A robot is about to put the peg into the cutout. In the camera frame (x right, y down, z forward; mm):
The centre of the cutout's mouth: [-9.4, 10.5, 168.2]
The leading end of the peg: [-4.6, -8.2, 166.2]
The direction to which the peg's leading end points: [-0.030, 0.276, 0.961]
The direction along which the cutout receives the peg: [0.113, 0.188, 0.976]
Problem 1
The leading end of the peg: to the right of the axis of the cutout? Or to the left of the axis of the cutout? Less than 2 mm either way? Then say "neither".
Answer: Right
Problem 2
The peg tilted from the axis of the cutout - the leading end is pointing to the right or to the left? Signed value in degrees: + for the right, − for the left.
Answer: -8.2
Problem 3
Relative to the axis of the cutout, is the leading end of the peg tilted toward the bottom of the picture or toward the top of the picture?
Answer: Down
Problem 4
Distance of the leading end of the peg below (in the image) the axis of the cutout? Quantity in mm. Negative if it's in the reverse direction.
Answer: -17.9
